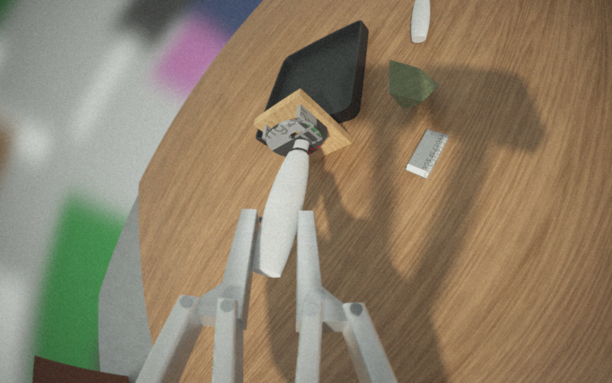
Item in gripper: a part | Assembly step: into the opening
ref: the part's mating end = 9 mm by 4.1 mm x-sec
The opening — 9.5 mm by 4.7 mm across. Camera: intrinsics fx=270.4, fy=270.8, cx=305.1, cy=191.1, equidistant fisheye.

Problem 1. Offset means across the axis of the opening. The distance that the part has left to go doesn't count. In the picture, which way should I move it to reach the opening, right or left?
left
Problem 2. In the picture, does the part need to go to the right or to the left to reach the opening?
It needs to go to the left.
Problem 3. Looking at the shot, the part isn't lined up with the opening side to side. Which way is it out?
Right
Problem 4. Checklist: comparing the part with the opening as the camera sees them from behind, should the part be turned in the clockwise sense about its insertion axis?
No
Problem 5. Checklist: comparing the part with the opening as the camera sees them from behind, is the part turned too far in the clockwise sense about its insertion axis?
Yes
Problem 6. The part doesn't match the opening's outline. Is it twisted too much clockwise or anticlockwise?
clockwise
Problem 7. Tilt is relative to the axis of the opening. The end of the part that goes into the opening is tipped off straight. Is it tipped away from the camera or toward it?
away
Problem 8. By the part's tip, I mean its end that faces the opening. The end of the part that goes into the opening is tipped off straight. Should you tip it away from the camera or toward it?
toward
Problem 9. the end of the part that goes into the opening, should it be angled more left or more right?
left
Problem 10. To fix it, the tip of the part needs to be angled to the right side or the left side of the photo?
It needs to be angled to the left side.
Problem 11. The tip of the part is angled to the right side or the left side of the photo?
It is angled to the right side.
